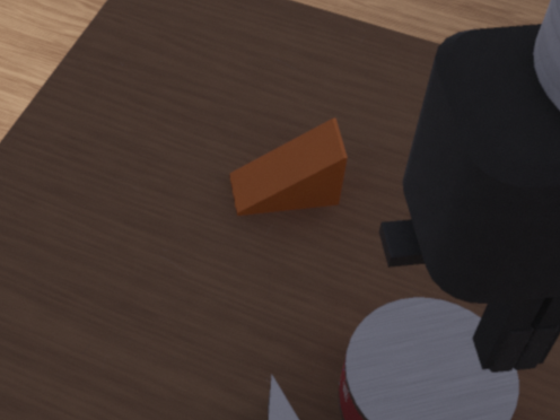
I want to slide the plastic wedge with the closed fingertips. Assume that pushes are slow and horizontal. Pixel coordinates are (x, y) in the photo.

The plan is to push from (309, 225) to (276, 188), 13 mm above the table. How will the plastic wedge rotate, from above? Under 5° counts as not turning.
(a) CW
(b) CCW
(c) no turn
a
